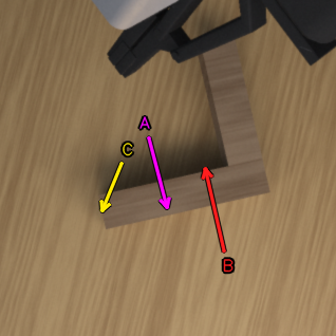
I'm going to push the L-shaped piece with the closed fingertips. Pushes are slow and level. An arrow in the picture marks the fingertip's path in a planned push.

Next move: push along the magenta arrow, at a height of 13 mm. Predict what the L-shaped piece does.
It slides, and turns counterclockwise by about 20° (seen from above).
